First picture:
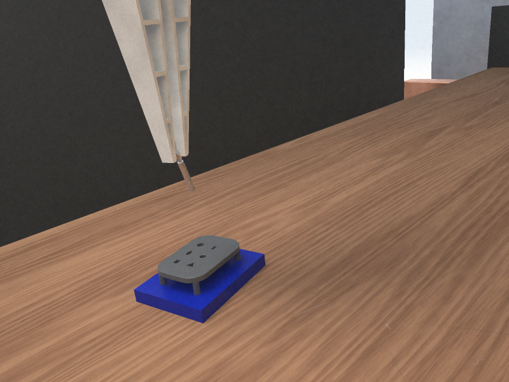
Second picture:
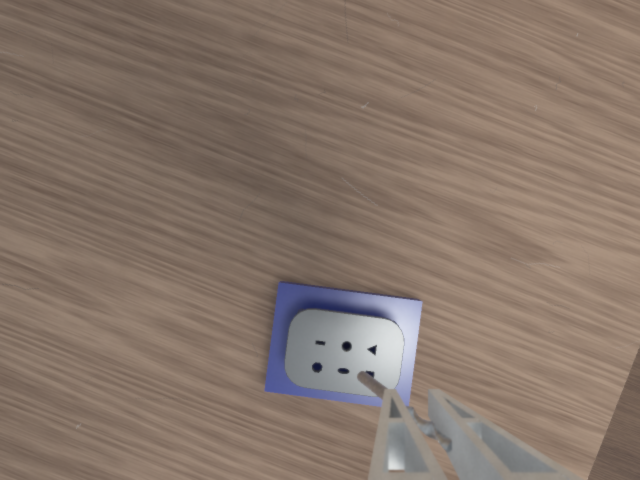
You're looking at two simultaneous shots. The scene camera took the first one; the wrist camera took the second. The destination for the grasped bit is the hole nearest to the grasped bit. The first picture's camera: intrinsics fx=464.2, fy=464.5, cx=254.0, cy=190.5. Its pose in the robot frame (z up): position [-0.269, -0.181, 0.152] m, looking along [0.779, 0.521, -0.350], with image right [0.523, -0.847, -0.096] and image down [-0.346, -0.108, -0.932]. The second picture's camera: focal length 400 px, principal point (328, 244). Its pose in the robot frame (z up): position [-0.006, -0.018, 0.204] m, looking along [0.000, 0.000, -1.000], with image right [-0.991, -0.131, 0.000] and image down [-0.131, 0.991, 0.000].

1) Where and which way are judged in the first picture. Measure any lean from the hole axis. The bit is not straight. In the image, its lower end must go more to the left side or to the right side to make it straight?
left

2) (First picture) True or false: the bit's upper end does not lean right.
true

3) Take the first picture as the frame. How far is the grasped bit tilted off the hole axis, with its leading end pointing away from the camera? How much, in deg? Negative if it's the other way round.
16

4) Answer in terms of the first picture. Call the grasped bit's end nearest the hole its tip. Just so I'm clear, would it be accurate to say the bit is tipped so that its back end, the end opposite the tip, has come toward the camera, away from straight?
Yes

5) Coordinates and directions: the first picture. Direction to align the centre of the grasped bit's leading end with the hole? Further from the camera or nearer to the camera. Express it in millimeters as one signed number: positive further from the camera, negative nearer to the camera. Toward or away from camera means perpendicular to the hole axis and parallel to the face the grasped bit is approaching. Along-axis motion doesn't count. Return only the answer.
4
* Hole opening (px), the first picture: (202, 256)
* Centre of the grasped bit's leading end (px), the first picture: (192, 189)
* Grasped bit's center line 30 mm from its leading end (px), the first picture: (178, 157)
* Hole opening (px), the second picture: (346, 346)
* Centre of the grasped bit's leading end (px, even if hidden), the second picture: (361, 376)
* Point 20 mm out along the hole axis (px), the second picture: (348, 356)
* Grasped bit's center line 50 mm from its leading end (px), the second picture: (432, 430)
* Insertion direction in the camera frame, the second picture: [0.00, 0.00, 1.00]
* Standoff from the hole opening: 57 mm
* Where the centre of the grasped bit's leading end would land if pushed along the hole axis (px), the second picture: (353, 342)
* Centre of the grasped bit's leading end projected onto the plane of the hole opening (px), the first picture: (203, 258)

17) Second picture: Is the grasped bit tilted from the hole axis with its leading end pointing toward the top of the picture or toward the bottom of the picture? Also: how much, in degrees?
Up, 1°
